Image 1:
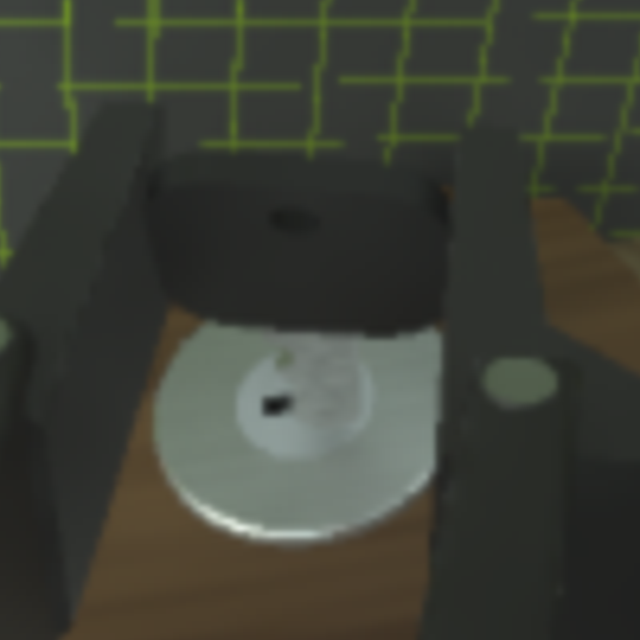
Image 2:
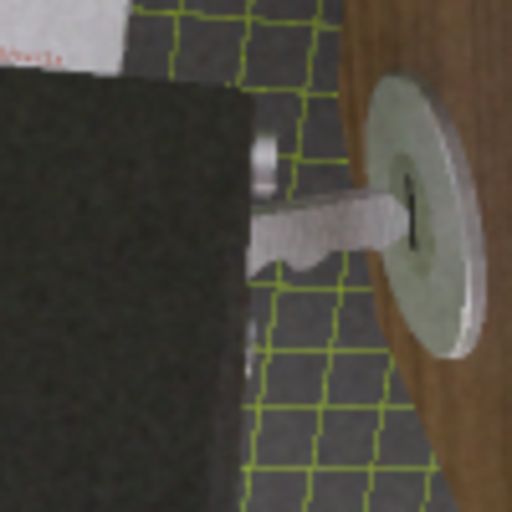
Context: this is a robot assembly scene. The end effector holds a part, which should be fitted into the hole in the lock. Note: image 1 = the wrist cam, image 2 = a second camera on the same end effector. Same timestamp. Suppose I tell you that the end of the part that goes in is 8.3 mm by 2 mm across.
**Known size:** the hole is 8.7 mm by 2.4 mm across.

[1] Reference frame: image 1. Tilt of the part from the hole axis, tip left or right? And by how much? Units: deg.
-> left, 4 deg
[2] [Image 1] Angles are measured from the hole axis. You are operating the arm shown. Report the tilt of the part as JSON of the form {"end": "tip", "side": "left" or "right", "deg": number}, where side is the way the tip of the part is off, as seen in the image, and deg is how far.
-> {"end": "tip", "side": "left", "deg": 4}
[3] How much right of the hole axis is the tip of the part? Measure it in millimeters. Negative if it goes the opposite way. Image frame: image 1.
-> 1
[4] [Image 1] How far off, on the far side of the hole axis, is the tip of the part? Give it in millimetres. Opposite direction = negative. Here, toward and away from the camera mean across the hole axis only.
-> -4
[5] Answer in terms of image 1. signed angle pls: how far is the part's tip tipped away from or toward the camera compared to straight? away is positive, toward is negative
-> +12°
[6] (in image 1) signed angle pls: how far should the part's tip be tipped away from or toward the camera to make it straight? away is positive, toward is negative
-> -12°
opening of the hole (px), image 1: (304, 400)
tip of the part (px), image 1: (320, 418)
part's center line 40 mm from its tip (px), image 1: (297, 212)
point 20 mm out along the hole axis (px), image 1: (268, 278)
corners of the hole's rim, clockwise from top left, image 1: (262, 398), (345, 383), (348, 402), (264, 417)
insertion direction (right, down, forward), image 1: [0.08, 0.74, 0.67]
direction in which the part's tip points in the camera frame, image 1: [-0.05, 0.62, 0.79]
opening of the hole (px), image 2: (411, 214)
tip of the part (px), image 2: (404, 219)
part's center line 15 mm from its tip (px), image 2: (278, 241)
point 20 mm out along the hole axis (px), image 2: (235, 247)
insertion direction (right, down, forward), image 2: [0.96, -0.15, 0.23]
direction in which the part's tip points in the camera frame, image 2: [0.90, -0.10, 0.43]
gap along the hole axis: 2 mm
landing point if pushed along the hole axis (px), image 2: (423, 215)
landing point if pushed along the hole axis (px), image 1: (323, 430)
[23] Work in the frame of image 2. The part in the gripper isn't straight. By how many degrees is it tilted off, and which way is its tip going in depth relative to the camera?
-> 12°, tip away from the camera
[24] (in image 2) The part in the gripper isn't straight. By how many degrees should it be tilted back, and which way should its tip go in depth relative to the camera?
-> 12°, tip toward the camera
